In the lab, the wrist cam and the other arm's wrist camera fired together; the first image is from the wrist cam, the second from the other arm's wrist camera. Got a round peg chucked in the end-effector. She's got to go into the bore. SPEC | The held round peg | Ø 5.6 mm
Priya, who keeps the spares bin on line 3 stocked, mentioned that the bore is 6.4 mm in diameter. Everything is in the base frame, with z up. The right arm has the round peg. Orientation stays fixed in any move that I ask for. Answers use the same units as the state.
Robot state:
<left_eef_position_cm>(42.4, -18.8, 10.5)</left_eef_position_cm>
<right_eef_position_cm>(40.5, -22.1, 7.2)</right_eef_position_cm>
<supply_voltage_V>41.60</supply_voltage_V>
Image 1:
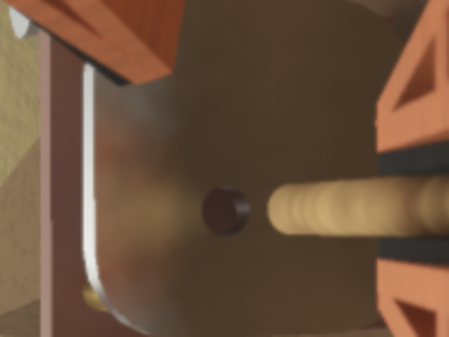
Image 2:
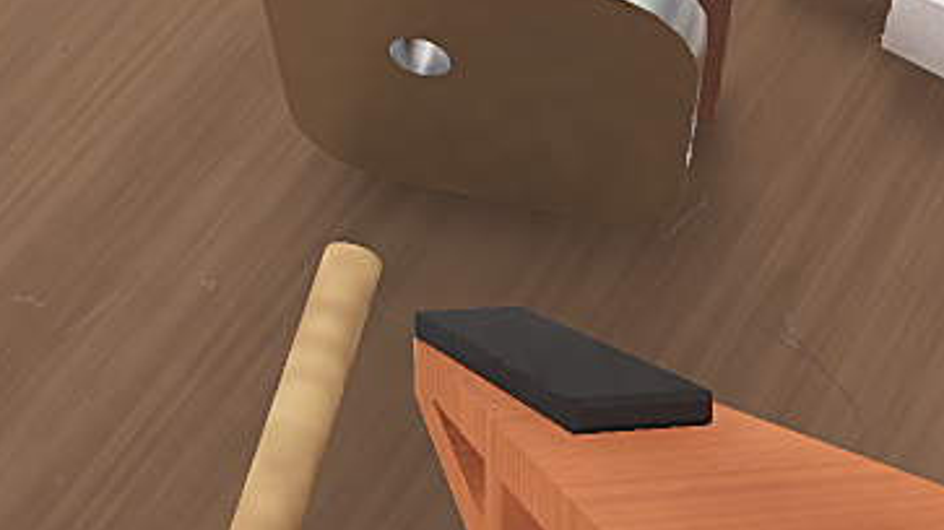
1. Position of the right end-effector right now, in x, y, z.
(40.5, -22.1, 7.2)
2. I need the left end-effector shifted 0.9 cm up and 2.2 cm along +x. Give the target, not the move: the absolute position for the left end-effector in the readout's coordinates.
(44.6, -18.8, 11.4)
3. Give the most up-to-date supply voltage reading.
41.60 V
